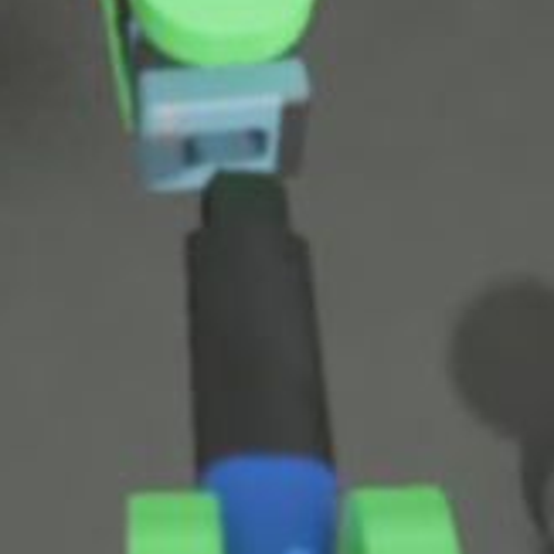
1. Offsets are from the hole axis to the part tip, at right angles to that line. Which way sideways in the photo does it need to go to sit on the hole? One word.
left
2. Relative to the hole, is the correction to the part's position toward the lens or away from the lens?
Away from the lens
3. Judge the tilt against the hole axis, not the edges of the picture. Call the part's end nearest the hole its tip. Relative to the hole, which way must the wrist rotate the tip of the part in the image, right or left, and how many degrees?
Left, 5 degrees
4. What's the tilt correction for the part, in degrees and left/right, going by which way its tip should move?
5° left
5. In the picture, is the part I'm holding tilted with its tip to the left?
No
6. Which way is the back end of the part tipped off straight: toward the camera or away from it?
The back end is tipped toward the camera.
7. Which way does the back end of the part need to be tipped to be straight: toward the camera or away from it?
The back end needs to be tipped away from the camera.
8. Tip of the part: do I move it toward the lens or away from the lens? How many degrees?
Toward the lens, 12°
